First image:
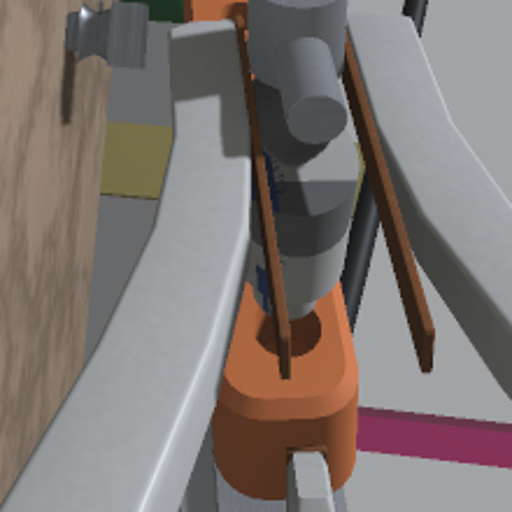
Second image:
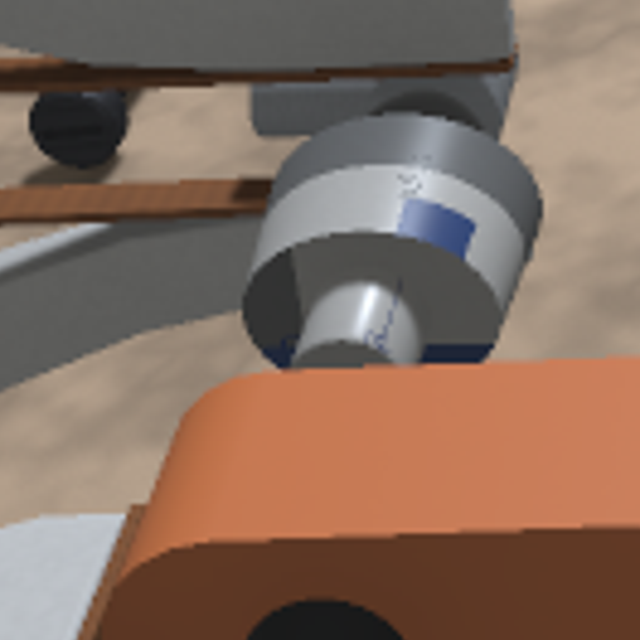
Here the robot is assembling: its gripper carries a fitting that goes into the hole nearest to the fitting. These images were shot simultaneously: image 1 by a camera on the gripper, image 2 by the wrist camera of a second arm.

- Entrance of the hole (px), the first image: (286, 326)
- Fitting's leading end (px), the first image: (284, 294)
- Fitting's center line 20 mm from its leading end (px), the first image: (290, 157)
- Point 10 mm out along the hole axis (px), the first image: (286, 267)
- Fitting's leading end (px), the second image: (348, 388)
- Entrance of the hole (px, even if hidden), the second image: (375, 471)
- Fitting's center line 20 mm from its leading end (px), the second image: (405, 211)
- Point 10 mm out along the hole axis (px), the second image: (400, 370)
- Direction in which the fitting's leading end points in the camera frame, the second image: [-0.04, 0.46, -0.89]
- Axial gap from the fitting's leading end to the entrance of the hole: 9 mm
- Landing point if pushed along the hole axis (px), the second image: (321, 482)
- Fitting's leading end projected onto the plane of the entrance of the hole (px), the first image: (285, 349)
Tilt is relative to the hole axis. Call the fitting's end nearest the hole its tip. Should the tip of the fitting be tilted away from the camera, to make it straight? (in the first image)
Yes
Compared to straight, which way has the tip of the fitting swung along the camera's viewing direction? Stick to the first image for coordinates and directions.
Toward the camera
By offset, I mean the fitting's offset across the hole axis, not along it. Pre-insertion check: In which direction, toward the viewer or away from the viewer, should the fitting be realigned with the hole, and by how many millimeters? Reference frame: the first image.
Away from the viewer, 3 mm
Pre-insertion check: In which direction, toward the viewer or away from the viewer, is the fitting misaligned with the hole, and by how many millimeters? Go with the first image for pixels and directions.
Toward the viewer, 3 mm
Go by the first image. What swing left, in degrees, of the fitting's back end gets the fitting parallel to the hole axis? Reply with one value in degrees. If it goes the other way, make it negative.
2
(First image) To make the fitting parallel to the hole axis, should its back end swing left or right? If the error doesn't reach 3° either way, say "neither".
neither
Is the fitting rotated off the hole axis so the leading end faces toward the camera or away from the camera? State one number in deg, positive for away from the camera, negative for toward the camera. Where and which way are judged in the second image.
3
